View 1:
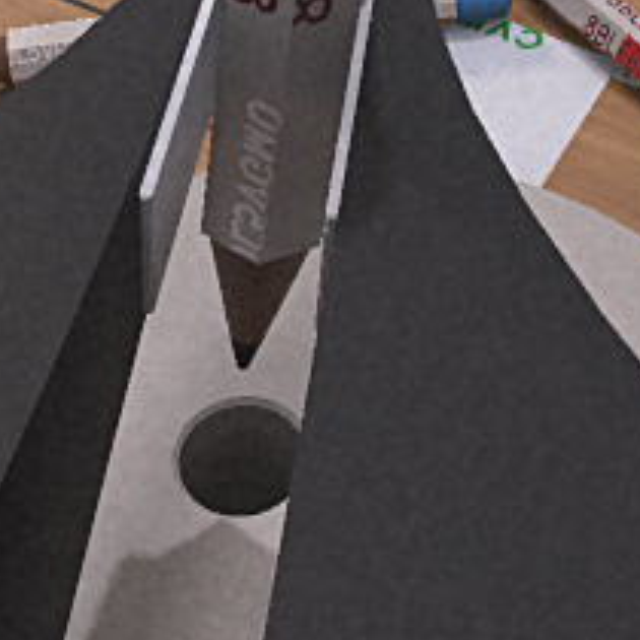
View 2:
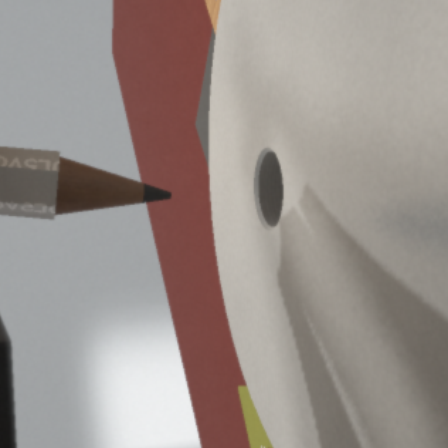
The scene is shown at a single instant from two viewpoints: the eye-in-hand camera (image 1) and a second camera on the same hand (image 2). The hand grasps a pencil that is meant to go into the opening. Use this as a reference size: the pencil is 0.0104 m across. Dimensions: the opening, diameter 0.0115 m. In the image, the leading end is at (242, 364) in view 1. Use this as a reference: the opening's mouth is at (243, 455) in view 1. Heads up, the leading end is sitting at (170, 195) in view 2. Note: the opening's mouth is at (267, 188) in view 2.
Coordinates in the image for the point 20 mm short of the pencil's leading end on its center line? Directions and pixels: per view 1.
(268, 188)

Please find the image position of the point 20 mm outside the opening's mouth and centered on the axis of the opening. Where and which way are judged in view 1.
(250, 312)

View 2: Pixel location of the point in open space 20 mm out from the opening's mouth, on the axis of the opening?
(136, 188)

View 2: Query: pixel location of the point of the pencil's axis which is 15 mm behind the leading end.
(71, 186)

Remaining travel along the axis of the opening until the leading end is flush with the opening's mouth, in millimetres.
15 mm

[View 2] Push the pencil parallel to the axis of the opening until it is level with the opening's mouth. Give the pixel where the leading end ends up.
(270, 195)

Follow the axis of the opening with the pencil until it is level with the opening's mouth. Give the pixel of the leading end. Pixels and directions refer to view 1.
(238, 468)

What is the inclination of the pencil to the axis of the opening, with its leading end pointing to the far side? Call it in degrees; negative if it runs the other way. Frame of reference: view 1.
-3

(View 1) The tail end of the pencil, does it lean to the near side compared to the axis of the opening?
No

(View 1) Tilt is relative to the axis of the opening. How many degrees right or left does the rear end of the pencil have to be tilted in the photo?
4° left.

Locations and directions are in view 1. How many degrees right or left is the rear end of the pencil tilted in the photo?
4° right.

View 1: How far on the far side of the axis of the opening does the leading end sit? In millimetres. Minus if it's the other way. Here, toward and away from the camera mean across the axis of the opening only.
-1

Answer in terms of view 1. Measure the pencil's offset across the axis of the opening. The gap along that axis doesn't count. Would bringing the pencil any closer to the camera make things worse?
Yes

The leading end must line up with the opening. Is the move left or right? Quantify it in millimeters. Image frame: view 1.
0 mm
